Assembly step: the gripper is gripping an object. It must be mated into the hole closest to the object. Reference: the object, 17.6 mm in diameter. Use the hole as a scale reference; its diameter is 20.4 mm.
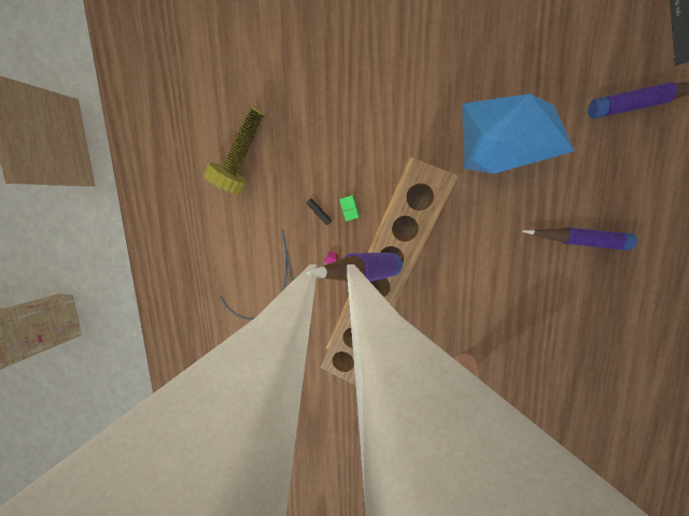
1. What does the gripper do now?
Swing the object's back end 17° right and 9° down in the image, pivoting on its leading end. Shift the object 1.4 mm left. Then slide it straight in.
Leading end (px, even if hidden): (391, 264)
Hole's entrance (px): (391, 258)
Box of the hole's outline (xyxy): [378, 246, 404, 270]
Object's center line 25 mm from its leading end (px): (378, 266)
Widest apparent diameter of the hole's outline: 25 px
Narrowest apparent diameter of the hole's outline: 24 px
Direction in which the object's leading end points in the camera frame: [0.49, -0.02, 0.87]

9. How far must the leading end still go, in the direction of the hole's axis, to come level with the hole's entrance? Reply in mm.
Can't tell exactly when looking along the axis: about 0 to 25 mm. A look from the side would settle it.
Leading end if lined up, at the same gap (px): (389, 264)
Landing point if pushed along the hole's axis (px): (392, 258)
